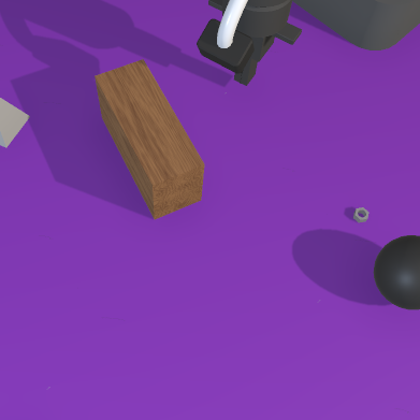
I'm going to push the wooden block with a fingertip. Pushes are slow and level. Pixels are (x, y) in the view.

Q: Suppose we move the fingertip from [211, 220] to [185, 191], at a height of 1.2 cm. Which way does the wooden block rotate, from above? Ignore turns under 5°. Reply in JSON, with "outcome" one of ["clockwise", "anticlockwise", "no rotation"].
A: {"outcome": "no rotation"}
